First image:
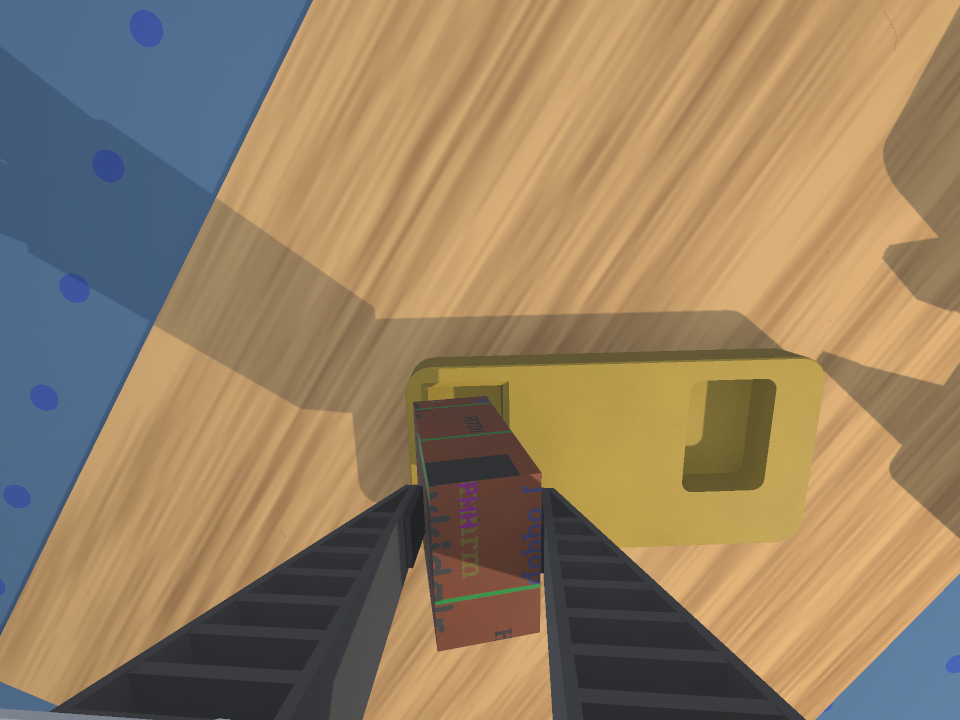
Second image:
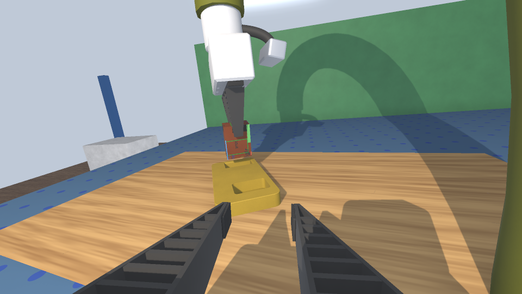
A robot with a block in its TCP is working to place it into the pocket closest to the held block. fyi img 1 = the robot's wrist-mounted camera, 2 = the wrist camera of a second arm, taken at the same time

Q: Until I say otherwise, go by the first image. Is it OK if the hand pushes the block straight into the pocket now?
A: Not yet. Swing the block's rear end 10 degrees left, pivoting on its leading end. Move the block 5 mm right and 1 mm farther from the camera. Then push it straight in.

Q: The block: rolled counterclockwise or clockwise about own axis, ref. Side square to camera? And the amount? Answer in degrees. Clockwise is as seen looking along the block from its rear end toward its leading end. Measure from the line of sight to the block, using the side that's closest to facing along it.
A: clockwise, 15 degrees
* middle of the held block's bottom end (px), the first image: (452, 456)
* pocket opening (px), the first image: (466, 445)
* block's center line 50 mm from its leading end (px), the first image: (485, 555)
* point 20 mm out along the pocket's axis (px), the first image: (466, 472)
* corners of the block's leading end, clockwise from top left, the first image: (412, 401), (486, 395), (488, 506), (419, 515)
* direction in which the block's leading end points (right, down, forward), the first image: [-0.20, -0.22, 0.95]
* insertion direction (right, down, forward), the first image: [-0.03, -0.23, 0.97]
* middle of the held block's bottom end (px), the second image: (238, 154)
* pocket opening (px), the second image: (238, 162)
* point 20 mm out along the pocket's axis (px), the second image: (237, 151)
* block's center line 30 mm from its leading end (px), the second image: (236, 137)
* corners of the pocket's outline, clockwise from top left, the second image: (225, 162), (249, 158), (252, 163), (226, 167)
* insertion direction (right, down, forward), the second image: [0.09, 0.97, 0.24]
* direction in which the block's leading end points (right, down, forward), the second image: [0.04, 0.91, 0.41]
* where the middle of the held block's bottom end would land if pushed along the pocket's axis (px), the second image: (239, 162)
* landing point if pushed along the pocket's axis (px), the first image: (453, 440)
